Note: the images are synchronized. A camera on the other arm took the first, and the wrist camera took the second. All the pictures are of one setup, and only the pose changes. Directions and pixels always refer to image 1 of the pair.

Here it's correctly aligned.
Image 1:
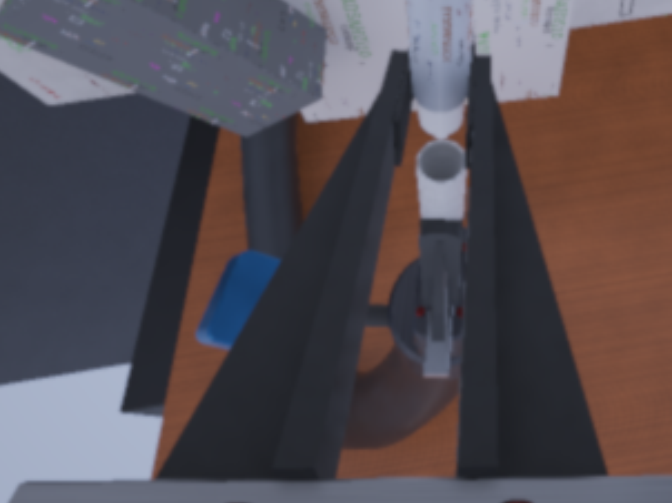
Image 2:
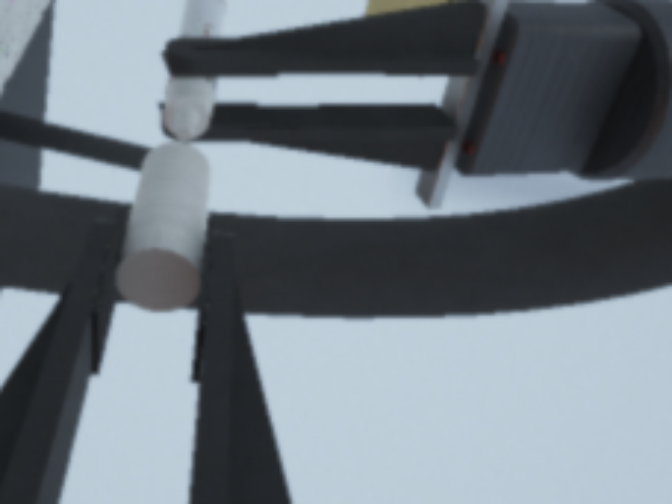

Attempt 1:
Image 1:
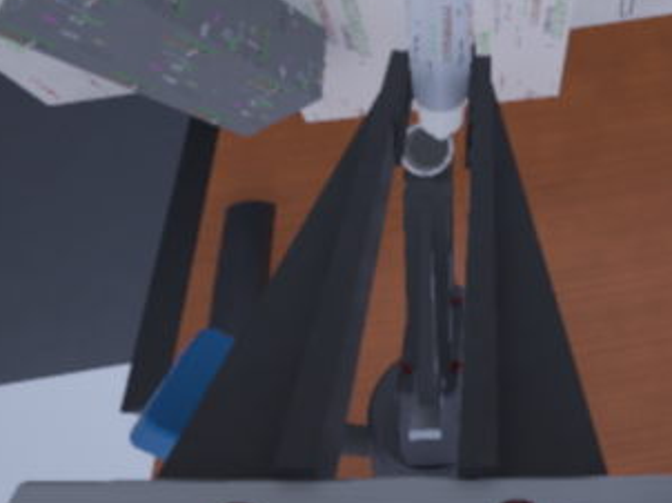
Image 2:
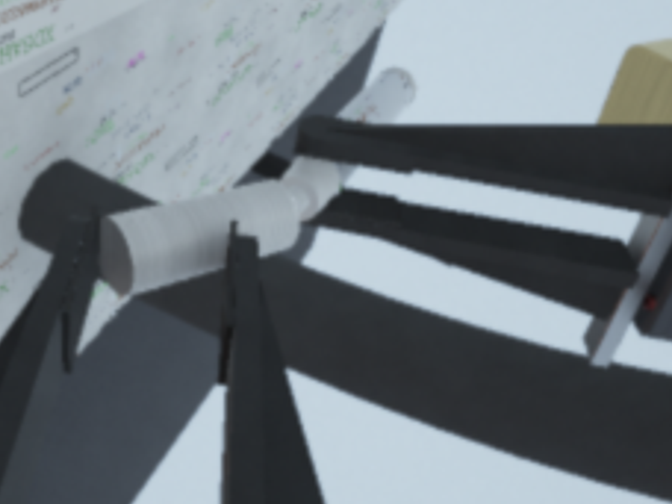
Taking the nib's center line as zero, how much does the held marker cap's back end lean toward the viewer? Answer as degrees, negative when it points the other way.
-28.6

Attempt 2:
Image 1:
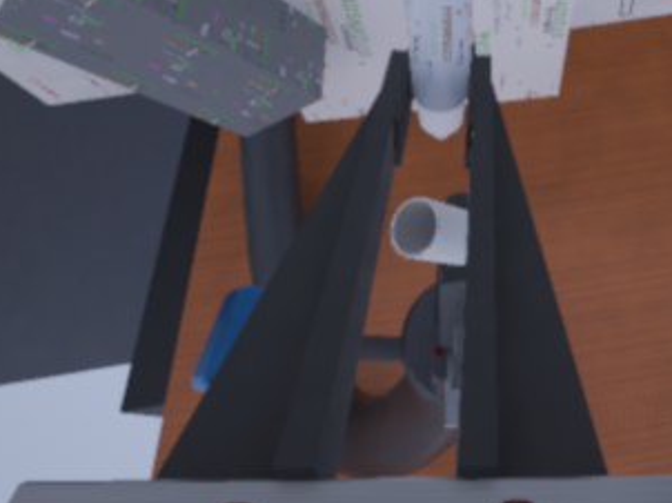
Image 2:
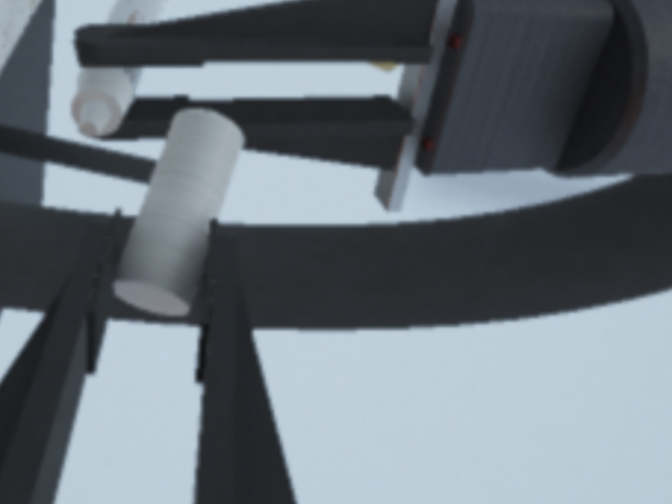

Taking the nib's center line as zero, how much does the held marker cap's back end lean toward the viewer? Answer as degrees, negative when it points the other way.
-8.8

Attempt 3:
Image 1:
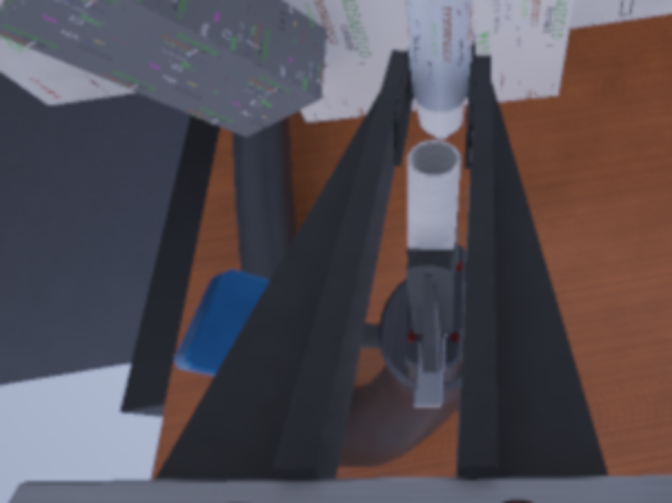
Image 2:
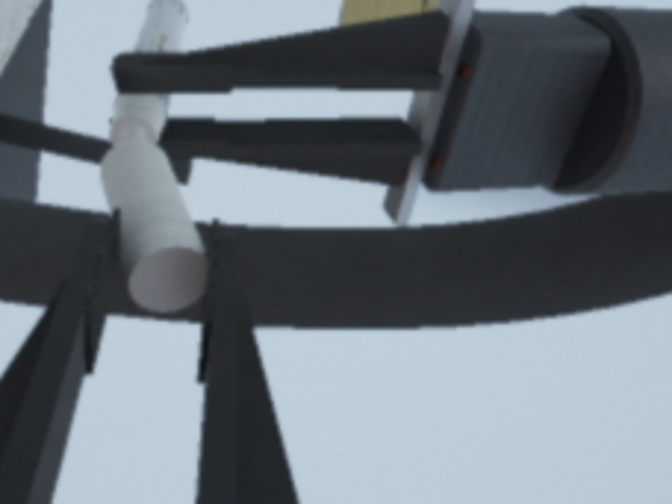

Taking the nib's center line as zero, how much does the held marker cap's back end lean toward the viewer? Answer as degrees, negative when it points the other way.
17.3

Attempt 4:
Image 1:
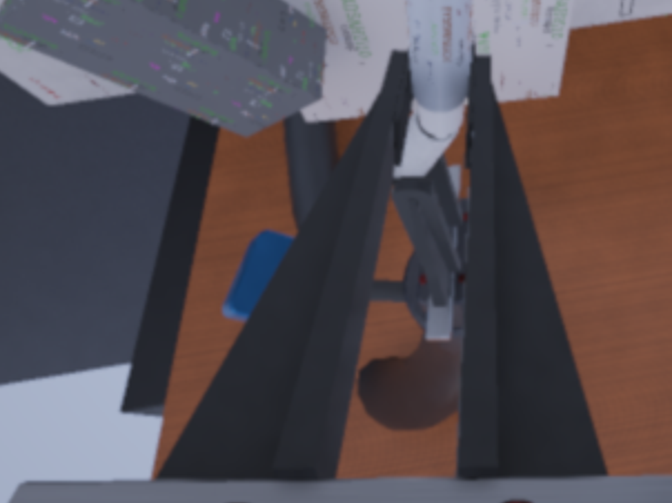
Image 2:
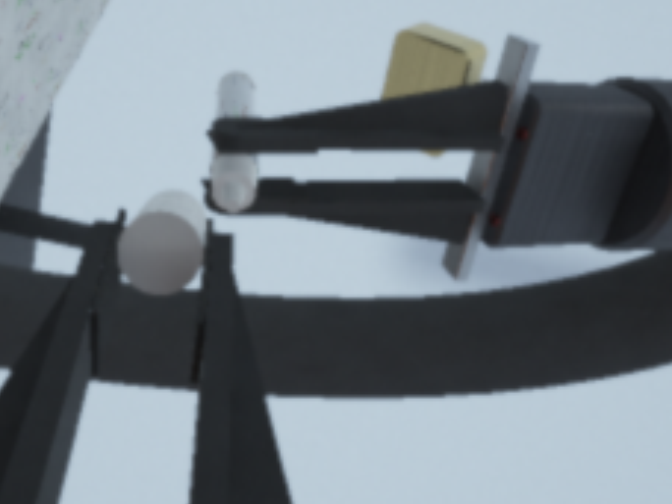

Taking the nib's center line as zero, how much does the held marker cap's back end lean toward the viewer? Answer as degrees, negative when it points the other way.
-2.2
